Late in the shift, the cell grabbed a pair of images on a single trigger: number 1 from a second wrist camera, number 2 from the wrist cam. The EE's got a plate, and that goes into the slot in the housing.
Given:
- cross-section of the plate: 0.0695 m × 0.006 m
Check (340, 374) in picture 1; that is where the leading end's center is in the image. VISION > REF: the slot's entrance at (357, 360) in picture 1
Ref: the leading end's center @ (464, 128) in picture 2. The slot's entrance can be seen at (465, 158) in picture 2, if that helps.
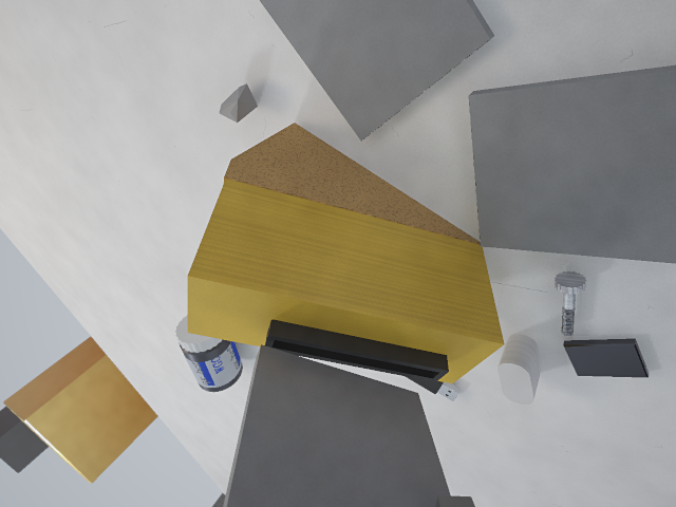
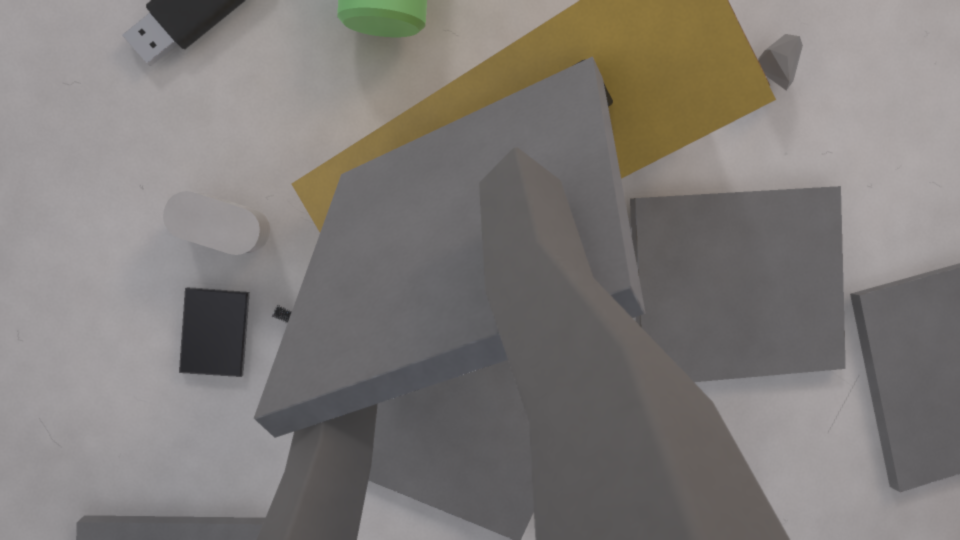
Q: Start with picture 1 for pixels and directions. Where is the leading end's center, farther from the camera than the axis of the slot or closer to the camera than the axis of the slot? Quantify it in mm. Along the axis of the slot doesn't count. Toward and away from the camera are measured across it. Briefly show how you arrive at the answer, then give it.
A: Picture 1: leading end at (340, 374), slot at (357, 360)
Picture 2: leading end at (464, 128), slot at (465, 158)
Let g be the gap along the axis, d the offset away from picture 1's camera, and s the offset to the right in picture 1
s ≈ -6.9 mm
In picture 1 it looks 6.1 mm out along the axis: 0.9 g + 0.44 d + 0.01 s = 6.1
In picture 2 it looks -6.5 mm across the axis (down is positive): -0.94 d + 0.35 s = -6.5
Solving: g = 4.7 mm, d = 4.3 mm
Final answer: farther, 4.3 mm
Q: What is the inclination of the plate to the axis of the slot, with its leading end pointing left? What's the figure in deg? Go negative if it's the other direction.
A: 6
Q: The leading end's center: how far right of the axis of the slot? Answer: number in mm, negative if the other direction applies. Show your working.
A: Leading end at (340, 374), slot at (357, 360)
Gap along the axis ≈ 4.7 mm
Pushed straight in, it lands at (340, 364)
Its miss has a component of 16.8 px left
Scale that way ≈ 2.43 px/mm
Offset = 16.8 / 2.43 = 6.9 mm
Final answer: -6.9
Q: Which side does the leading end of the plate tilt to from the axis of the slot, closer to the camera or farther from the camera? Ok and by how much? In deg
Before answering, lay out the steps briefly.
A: If it were straight, the plate would be seen about 66° from end-on
It's seen about 41° from end-on
Its tail end leans 66 - 41 = 25° closer to the camera, so its leading end points farther from the camera
Final answer: farther, 25°
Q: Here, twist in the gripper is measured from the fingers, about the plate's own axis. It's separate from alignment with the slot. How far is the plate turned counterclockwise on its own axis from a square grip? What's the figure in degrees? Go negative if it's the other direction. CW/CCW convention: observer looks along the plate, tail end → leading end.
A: -21
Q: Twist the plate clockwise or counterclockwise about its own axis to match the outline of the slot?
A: counterclockwise
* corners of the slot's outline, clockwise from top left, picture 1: (274, 339), (440, 372), (432, 378), (271, 347)
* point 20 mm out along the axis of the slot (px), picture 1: (356, 409)
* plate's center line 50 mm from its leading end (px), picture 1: (348, 490)
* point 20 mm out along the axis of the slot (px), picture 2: (437, 171)
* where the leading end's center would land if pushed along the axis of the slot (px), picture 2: (471, 126)
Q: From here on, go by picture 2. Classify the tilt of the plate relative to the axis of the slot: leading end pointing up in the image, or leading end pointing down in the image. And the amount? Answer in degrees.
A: up, 26°
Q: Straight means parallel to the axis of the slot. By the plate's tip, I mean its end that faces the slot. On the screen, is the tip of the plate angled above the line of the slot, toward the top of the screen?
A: Yes
